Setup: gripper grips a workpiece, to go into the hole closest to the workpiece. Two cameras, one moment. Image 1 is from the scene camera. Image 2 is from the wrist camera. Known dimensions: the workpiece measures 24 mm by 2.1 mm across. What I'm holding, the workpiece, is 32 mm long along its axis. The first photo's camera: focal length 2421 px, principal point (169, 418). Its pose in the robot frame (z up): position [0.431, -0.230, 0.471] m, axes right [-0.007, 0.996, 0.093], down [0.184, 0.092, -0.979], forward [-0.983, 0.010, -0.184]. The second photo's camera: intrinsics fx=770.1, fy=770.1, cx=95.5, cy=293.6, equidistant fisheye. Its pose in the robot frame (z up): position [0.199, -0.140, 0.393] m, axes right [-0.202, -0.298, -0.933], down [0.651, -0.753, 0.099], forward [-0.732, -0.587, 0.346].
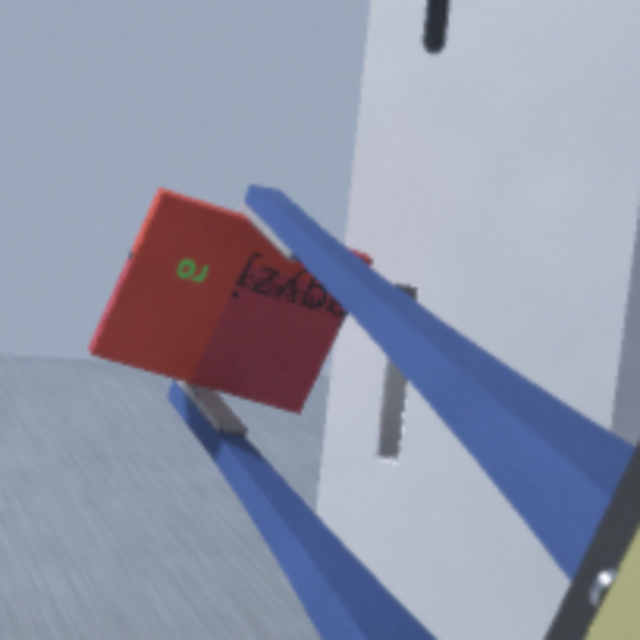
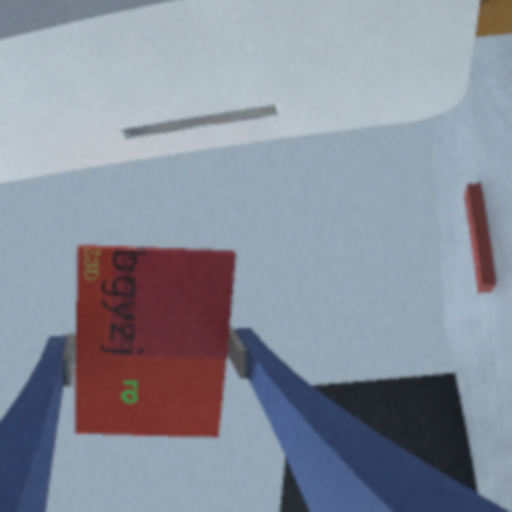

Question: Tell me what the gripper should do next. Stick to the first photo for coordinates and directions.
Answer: Tilt the workpiece's rear end 21° toward the bottom of the picture and 26° toward the viewer, pivoting on its leading end. Twist it 19° anticlockwise, as seen from its rear end. Move the workpiece 6.4 mm toward the bottom of the picture and 4.4 mm away from the viewer. Then push it straight in.
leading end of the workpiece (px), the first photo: (334, 335)
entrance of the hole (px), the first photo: (396, 373)
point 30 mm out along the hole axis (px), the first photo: (275, 390)
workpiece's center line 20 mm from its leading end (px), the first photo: (205, 296)
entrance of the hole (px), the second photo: (199, 121)
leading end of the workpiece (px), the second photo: (156, 248)
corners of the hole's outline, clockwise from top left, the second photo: (120, 130), (275, 105), (278, 114), (127, 138)
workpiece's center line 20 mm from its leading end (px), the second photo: (150, 368)
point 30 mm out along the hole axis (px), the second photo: (211, 305)
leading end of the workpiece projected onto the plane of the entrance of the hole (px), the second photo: (151, 123)
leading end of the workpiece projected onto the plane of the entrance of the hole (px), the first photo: (417, 325)
